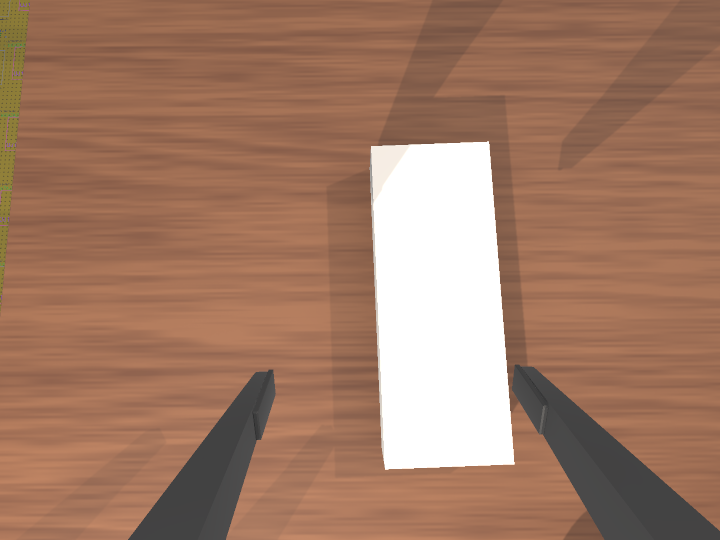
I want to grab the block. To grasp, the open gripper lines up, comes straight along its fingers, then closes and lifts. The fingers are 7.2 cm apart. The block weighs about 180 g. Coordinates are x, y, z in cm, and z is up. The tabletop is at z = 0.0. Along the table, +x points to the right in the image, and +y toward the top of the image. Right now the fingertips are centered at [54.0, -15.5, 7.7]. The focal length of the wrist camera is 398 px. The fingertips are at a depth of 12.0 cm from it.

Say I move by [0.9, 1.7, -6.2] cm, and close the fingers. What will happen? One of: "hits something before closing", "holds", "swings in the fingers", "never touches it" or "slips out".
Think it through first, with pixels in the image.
Open fingertips: [323, 321] and [479, 318]
Their height above the table: 1.5 cm
Way in: a finger hits the block at [491, 342].
Answer: hits something before closing

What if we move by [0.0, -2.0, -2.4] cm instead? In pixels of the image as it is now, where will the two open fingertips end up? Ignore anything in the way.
[287, 427] and [489, 423]

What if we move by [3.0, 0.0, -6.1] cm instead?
[369, 359] and [528, 356]

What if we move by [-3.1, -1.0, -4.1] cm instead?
[217, 390] and [397, 386]
